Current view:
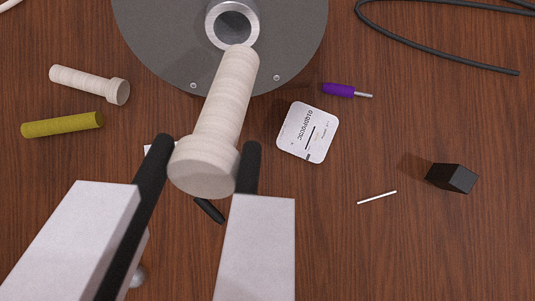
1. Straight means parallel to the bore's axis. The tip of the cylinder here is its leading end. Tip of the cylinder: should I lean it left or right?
Left.

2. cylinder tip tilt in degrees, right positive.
11

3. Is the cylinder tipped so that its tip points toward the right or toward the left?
Its tip points toward the right.

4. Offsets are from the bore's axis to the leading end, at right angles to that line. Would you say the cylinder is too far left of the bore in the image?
No

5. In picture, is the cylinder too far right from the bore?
Yes

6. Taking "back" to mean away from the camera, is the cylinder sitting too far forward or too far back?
too far back

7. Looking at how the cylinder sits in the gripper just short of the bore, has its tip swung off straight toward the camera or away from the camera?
Its tip has swung 2° toward the camera.

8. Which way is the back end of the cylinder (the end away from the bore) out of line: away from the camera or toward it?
Away from the camera
